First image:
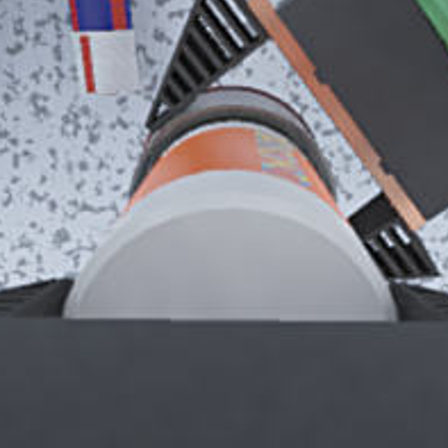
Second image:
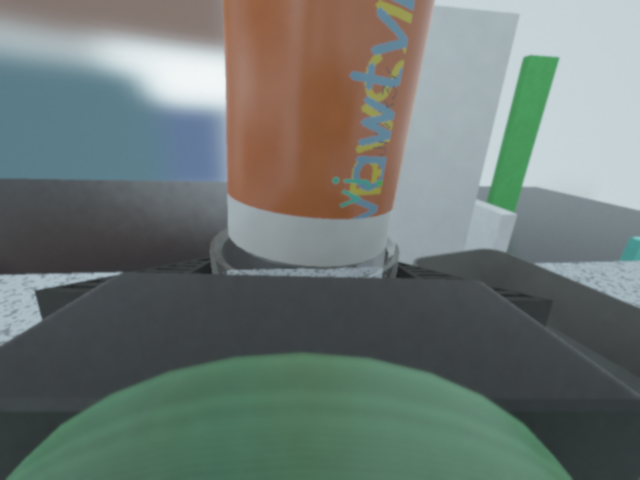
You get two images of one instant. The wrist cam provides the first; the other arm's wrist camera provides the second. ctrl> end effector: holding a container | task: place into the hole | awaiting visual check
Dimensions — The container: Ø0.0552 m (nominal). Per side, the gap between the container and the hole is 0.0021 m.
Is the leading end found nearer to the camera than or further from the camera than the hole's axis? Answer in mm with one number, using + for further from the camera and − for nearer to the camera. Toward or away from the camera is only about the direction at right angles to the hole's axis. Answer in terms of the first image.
-0.6
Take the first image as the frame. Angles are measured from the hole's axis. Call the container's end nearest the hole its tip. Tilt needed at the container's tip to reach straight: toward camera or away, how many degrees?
Toward, 3°
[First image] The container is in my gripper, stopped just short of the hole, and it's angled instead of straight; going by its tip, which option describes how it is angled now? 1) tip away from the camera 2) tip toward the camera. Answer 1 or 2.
1
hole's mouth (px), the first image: (233, 211)
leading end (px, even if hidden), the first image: (233, 210)
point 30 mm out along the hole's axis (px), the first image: (235, 243)
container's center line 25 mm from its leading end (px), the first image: (233, 232)
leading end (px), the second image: (308, 235)
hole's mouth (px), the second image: (306, 239)
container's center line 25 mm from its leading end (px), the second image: (314, 165)
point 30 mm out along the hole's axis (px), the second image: (308, 154)
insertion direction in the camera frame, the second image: [-0.04, 0.93, 0.36]
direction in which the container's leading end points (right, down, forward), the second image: [-0.10, 0.92, 0.37]
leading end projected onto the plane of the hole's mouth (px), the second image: (307, 239)
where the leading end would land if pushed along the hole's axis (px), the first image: (233, 209)
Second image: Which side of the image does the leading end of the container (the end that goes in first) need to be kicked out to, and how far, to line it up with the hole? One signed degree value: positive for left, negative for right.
-3°
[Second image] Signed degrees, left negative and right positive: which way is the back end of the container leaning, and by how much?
+3°
